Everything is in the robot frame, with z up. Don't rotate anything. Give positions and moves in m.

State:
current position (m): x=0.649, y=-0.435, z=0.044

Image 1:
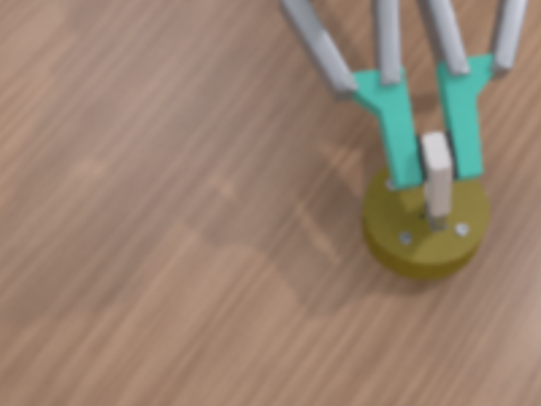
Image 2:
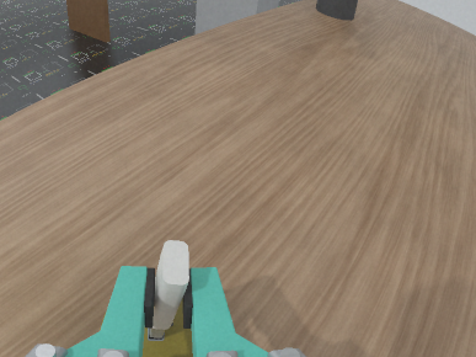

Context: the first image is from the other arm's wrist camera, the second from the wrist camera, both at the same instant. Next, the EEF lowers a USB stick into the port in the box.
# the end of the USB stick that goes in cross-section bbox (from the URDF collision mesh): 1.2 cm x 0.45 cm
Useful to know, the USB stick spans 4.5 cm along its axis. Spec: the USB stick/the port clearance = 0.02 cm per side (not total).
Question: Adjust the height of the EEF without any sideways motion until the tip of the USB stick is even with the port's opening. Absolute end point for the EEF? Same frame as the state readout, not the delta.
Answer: x=0.649, y=-0.435, z=0.044
